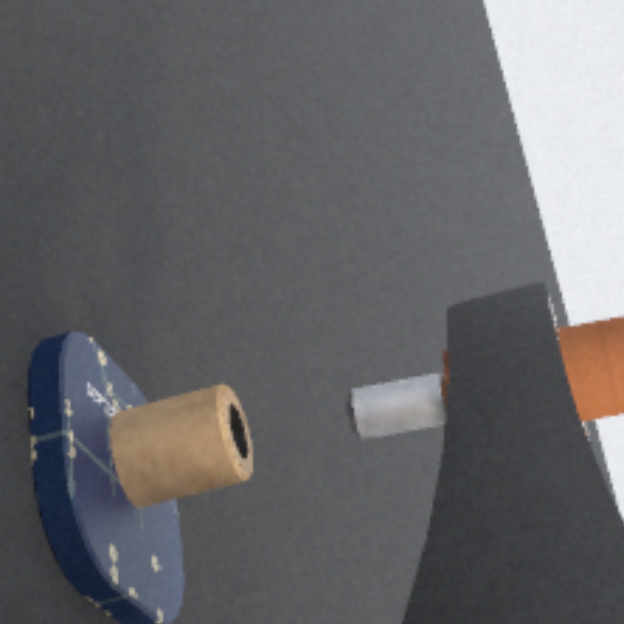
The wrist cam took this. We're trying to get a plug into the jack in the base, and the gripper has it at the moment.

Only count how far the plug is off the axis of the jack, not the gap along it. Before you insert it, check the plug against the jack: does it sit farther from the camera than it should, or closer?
Farther
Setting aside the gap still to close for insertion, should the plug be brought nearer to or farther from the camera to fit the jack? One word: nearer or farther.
nearer
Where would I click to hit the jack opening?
[237, 431]
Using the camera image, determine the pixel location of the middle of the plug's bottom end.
[350, 415]
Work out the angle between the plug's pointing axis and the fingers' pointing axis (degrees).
90.3°
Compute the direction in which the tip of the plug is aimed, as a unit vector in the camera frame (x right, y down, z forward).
[-0.98, 0.19, 0.10]
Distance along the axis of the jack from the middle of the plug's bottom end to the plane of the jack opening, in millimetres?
11 mm
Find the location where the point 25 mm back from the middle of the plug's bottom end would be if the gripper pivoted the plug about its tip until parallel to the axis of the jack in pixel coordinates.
[579, 356]
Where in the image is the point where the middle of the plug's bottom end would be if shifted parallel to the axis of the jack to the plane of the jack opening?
[255, 440]
